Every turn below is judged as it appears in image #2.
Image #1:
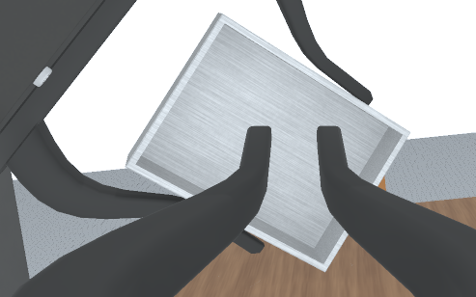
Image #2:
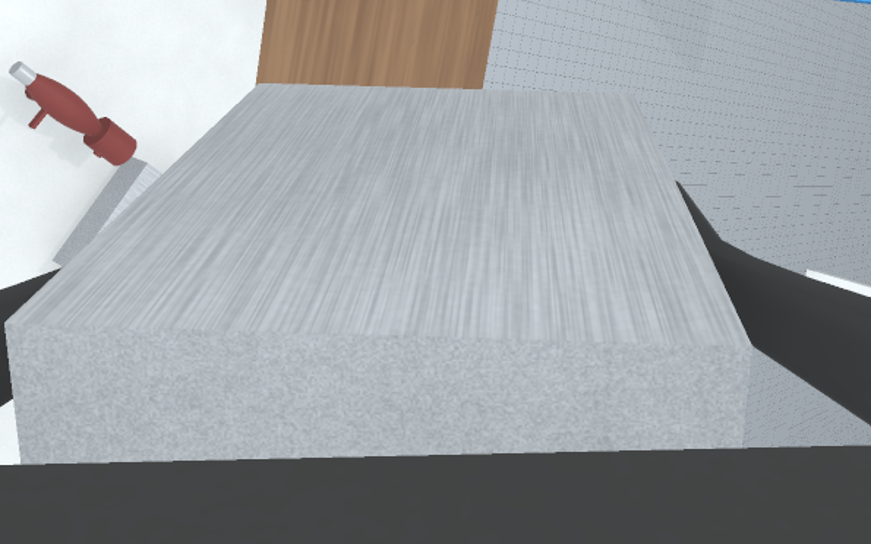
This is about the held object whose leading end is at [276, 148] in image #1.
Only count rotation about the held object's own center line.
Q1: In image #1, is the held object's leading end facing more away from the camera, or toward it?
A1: Toward

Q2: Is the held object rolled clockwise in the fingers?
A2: Yes
